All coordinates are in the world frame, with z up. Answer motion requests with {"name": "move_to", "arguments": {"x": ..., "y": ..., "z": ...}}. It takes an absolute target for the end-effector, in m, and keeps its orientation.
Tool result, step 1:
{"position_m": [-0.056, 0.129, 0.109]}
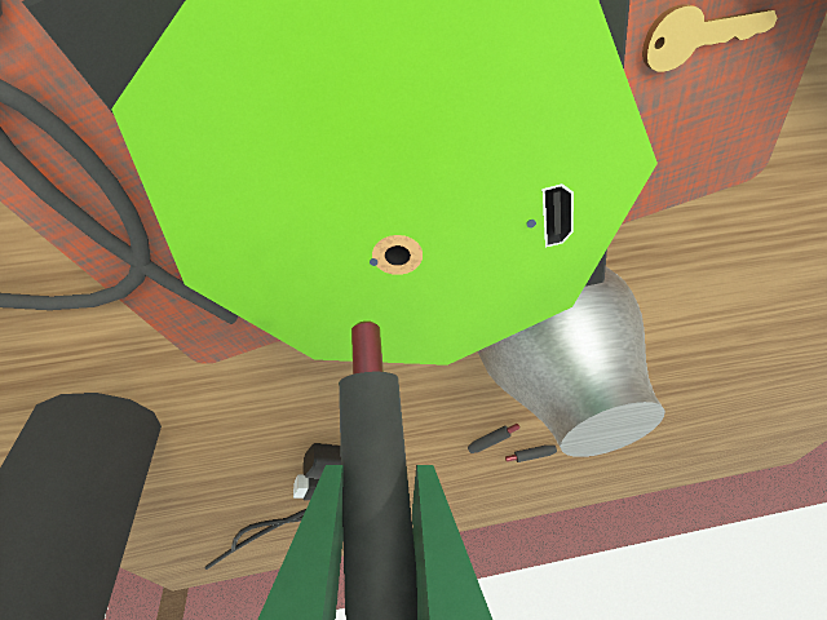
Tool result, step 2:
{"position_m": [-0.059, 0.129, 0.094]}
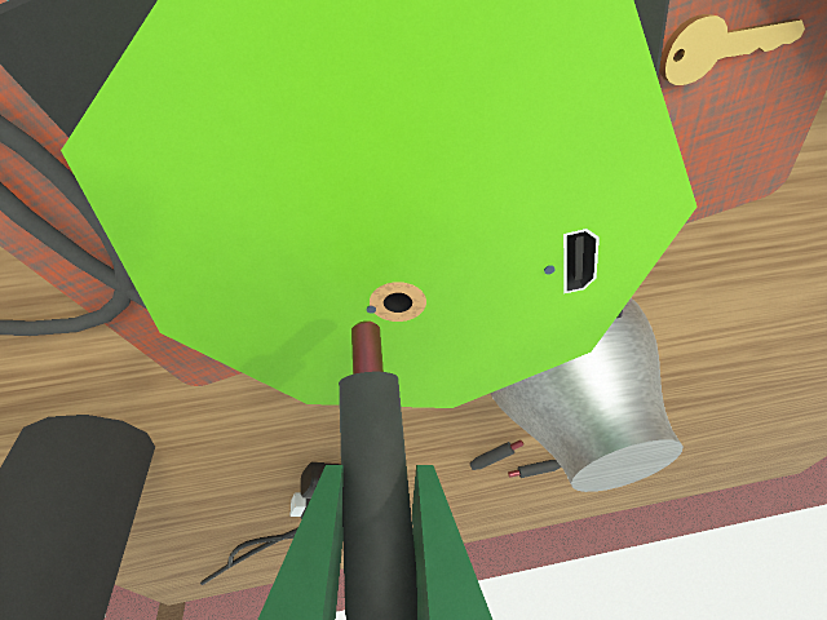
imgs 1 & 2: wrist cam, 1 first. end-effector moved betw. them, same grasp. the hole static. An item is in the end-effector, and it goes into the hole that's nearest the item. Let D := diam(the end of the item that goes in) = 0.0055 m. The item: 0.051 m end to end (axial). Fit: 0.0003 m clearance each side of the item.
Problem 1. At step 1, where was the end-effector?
[-0.056, 0.129, 0.109]
